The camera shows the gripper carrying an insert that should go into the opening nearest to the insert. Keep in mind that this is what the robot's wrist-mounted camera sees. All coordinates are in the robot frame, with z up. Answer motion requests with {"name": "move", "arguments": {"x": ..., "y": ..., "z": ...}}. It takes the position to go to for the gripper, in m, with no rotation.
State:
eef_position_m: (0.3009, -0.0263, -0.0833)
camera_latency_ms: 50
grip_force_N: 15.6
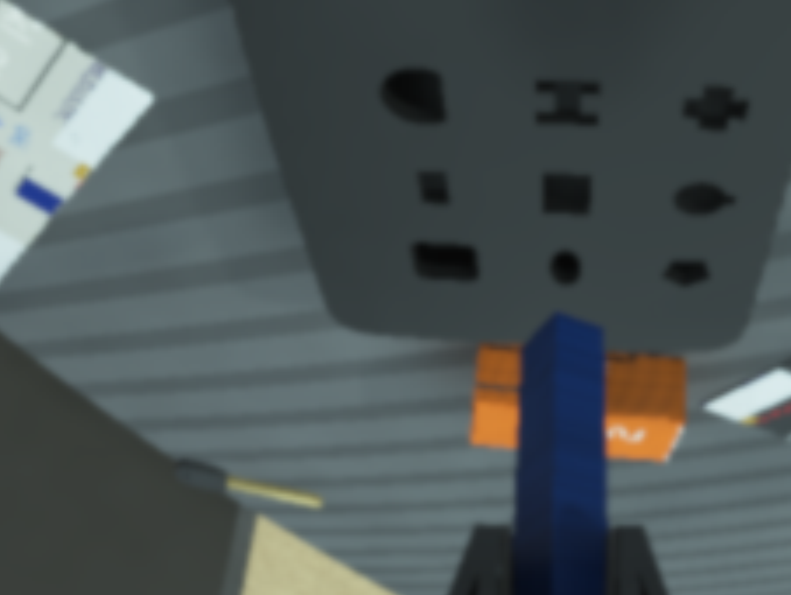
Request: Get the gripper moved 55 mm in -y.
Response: {"name": "move", "arguments": {"x": 0.3009, "y": -0.0813, "z": -0.0833}}

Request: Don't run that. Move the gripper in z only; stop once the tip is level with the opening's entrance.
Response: {"name": "move", "arguments": {"x": 0.3009, "y": -0.0263, "z": -0.1117}}
